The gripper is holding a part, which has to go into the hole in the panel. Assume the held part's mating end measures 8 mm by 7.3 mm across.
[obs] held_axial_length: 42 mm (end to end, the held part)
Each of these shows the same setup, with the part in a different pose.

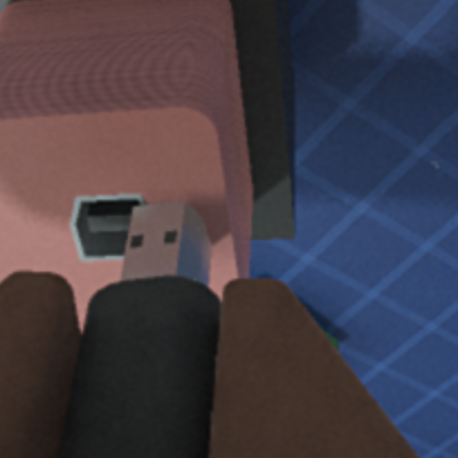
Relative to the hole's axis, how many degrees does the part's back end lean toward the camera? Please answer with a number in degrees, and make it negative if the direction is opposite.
-1

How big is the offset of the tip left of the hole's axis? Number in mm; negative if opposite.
-5.5

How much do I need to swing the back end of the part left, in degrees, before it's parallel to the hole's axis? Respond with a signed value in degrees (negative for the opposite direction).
0

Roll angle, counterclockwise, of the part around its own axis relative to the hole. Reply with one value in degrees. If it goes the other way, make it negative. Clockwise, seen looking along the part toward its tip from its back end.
+6

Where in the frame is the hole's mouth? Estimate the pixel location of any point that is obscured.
(115, 228)

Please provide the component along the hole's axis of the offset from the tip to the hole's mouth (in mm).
0.2 mm

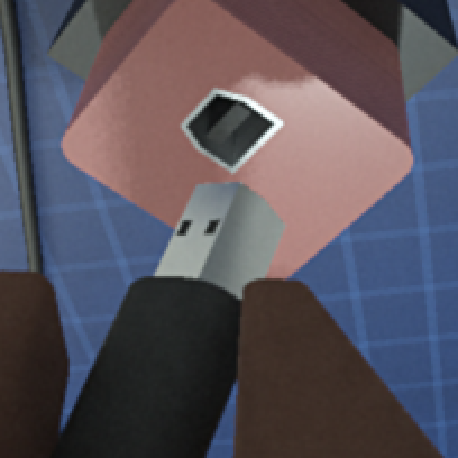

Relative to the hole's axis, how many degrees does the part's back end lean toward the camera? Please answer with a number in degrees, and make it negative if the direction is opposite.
-21

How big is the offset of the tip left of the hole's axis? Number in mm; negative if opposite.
-2.3

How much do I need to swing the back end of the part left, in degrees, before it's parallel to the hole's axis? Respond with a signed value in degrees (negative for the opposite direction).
-14

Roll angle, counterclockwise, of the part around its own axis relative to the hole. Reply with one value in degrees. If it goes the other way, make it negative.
-24

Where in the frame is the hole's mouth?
(227, 128)

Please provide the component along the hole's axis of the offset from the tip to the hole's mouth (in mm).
18.9 mm

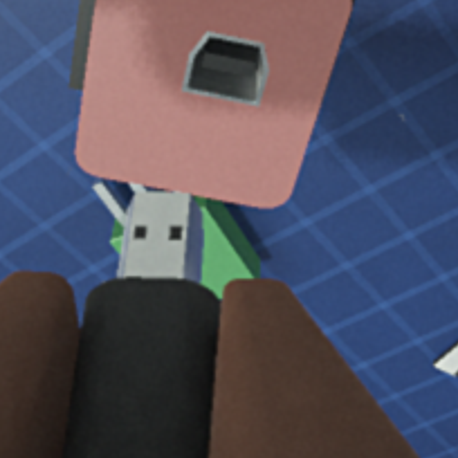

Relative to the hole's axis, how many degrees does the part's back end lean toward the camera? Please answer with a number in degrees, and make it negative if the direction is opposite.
-6

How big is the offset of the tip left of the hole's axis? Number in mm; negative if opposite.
+4.7

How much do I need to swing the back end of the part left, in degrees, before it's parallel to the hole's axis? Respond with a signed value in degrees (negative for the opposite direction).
+2

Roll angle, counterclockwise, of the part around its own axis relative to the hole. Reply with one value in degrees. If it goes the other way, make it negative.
+12

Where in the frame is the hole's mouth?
(227, 68)

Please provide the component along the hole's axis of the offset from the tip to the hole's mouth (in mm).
23.5 mm

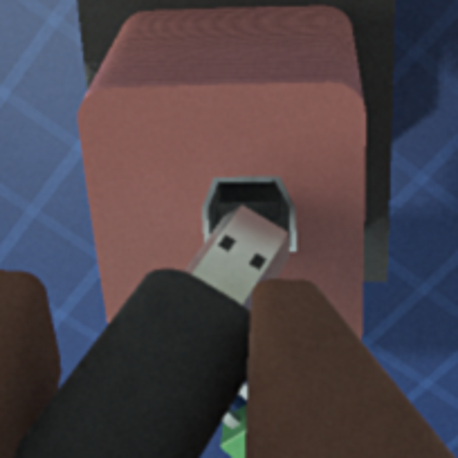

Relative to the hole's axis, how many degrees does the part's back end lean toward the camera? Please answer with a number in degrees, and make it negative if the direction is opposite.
-13

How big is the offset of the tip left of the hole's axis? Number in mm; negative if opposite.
-1.0

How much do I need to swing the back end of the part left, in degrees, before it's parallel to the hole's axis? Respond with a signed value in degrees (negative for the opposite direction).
-22

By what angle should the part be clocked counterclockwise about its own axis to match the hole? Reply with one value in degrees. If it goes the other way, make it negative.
+24

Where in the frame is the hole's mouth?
(248, 214)

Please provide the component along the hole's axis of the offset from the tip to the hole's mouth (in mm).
2.7 mm

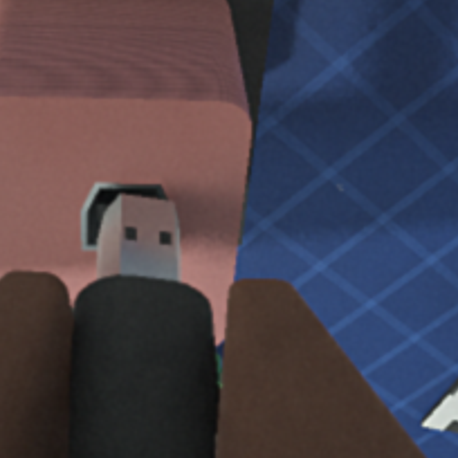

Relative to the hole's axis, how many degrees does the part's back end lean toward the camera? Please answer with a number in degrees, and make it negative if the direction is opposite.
-6

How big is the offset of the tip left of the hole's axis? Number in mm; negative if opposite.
-1.4

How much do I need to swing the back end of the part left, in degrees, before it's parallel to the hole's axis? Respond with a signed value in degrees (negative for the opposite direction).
0

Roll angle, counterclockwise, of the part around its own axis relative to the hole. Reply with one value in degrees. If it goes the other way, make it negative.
-10

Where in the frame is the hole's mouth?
(127, 217)

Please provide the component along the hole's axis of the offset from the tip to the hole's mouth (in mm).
1.4 mm

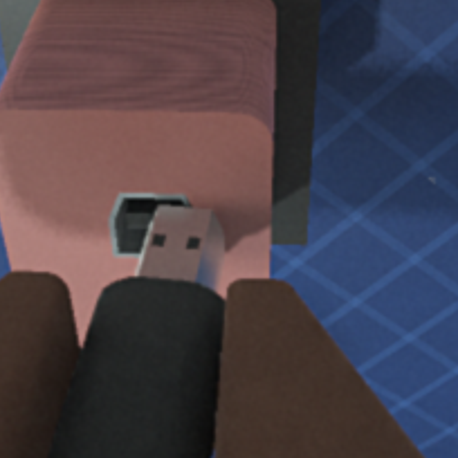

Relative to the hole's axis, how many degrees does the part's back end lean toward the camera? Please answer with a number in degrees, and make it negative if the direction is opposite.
0

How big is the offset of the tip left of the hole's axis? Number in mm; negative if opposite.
-3.5

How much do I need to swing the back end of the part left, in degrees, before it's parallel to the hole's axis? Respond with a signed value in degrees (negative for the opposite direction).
-5

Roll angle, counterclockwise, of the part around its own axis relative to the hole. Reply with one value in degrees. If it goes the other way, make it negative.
0

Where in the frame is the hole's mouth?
(155, 226)

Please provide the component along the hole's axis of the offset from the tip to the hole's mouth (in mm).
0.5 mm

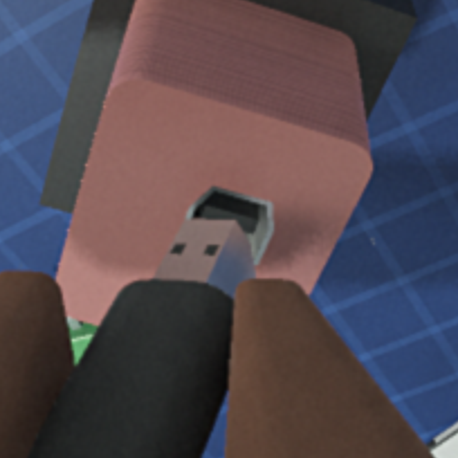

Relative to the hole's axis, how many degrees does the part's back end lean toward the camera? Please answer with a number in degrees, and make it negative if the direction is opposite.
+3

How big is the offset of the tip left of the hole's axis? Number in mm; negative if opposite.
+1.3

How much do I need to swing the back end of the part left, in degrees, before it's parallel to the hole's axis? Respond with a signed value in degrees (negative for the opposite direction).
-14

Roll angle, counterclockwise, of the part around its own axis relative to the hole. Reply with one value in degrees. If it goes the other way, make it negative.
+28

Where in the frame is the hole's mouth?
(229, 224)

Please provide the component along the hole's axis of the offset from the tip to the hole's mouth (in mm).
5.9 mm

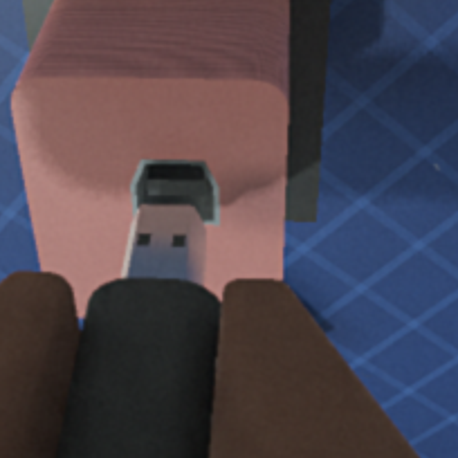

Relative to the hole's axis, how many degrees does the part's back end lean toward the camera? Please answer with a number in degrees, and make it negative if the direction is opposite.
0

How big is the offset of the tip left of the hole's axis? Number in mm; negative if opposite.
0.0

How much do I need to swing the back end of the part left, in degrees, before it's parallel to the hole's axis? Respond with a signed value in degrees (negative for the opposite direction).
0

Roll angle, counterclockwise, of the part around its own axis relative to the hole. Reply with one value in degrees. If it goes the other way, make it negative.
0

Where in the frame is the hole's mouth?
(174, 192)

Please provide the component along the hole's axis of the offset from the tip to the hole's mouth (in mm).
6.4 mm
